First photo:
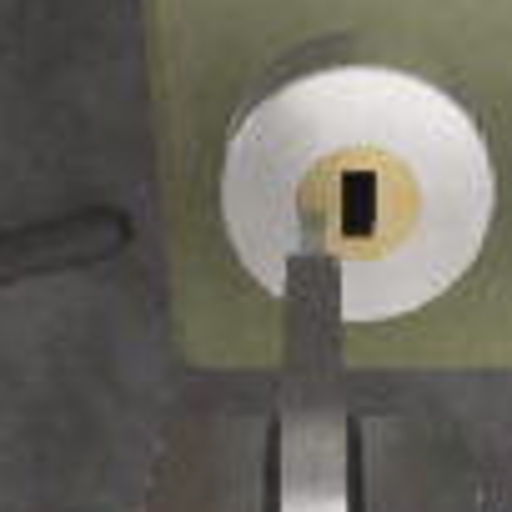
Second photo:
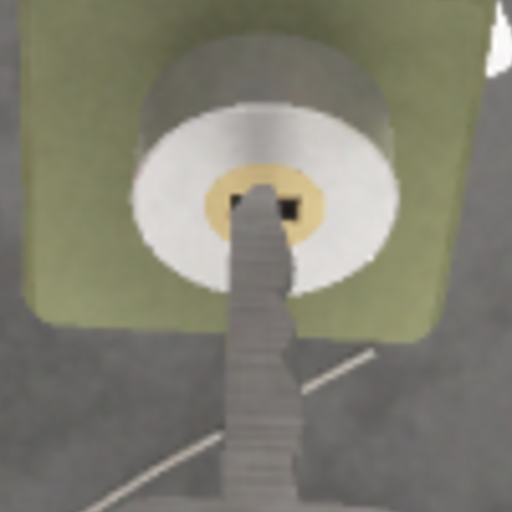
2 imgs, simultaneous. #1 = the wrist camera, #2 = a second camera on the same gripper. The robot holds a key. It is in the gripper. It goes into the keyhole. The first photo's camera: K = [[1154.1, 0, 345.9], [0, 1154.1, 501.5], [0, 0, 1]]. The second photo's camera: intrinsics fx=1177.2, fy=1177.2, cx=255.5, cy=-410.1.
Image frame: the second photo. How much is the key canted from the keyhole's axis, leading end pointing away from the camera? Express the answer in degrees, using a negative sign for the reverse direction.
0

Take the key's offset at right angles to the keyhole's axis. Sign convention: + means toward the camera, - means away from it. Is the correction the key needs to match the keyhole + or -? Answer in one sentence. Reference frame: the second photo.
The correction is -.

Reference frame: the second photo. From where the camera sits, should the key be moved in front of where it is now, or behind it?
behind

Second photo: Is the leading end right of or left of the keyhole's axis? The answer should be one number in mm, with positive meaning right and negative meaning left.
0
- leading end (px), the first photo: (312, 219)
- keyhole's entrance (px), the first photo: (358, 205)
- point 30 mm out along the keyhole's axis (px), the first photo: (370, 377)
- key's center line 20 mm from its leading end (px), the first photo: (313, 328)
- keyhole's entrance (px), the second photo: (264, 207)
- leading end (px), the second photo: (263, 194)
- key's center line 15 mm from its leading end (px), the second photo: (263, 345)
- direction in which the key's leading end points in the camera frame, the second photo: [0.01, -0.39, 0.92]
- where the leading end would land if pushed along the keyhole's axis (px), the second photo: (263, 174)
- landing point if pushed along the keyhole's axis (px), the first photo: (312, 209)
